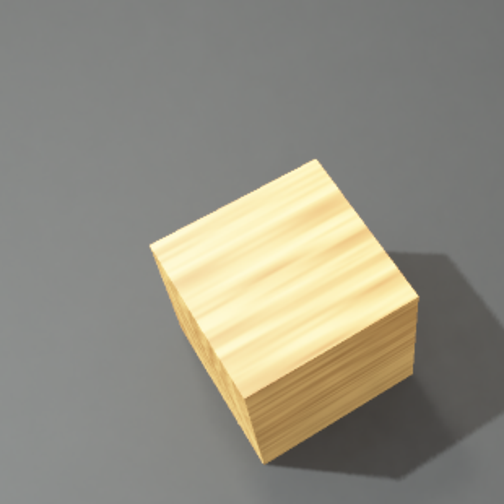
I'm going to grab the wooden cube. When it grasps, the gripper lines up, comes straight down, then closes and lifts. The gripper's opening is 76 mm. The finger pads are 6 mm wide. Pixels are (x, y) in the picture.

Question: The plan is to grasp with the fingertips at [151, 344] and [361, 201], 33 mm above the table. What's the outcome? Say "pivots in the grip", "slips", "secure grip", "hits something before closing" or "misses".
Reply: secure grip
